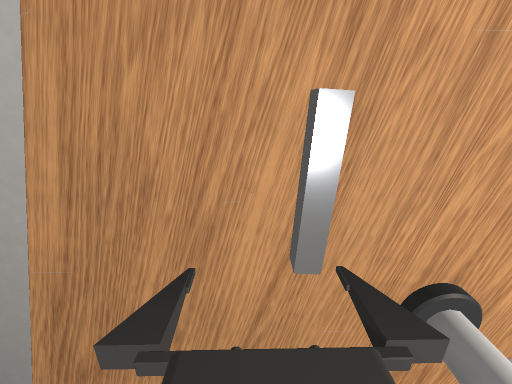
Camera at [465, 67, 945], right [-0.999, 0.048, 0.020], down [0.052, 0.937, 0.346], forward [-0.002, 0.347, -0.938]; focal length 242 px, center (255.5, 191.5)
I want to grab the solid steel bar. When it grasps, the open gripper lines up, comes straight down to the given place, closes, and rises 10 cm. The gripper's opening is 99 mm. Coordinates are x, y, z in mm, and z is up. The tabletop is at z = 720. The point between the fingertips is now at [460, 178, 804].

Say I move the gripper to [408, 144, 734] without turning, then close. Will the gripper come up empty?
No.

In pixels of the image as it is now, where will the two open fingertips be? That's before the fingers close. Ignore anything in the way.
[263, 187] and [369, 187]
